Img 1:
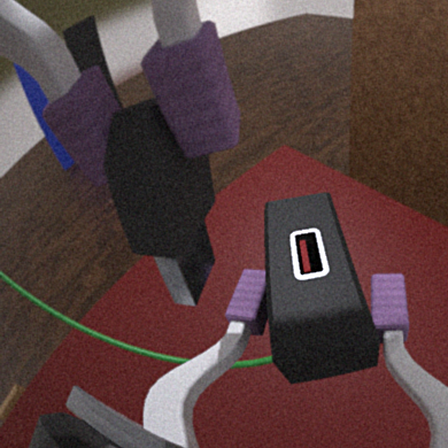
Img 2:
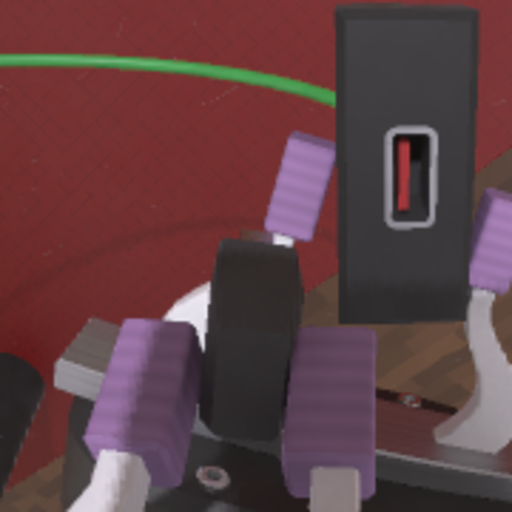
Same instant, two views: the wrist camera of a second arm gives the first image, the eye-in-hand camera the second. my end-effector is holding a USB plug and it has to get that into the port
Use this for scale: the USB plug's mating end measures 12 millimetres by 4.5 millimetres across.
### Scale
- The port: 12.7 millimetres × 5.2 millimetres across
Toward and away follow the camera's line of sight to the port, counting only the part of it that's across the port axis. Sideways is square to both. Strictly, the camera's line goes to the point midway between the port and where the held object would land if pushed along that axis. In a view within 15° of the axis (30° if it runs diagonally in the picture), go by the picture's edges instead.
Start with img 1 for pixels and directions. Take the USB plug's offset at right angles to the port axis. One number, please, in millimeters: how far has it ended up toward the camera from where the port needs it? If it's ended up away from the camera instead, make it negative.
+3.6 mm
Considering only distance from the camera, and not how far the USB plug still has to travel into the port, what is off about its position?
It is too close to the camera
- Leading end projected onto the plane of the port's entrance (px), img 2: [258, 249]
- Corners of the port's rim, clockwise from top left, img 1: [294, 234], [315, 231], [324, 271], [299, 276]
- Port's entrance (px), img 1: [308, 252]
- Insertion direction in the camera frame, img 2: [-0.04, -0.25, 0.97]
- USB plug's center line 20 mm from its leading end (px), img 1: [165, 179]
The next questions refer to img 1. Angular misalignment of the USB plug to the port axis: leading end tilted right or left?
Left
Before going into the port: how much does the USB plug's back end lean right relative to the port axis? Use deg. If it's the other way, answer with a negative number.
8
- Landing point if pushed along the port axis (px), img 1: [212, 305]
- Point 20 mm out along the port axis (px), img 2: [428, 233]
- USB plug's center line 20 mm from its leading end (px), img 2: [249, 336]
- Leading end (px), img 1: [196, 280]
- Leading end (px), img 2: [251, 273]
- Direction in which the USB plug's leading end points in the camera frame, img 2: [-0.16, -0.14, 0.98]
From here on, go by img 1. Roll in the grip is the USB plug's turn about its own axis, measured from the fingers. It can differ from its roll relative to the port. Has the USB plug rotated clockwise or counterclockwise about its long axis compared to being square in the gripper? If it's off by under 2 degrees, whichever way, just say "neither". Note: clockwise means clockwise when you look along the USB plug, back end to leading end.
Clockwise
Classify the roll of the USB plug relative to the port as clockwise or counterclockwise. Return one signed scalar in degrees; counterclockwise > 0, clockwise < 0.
-10
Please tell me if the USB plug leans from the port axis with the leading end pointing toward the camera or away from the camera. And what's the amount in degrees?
Toward, 4 degrees
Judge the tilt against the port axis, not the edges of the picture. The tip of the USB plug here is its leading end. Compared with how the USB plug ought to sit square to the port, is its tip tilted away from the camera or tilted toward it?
Toward it
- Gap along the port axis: 8.0 mm
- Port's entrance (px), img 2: [411, 178]
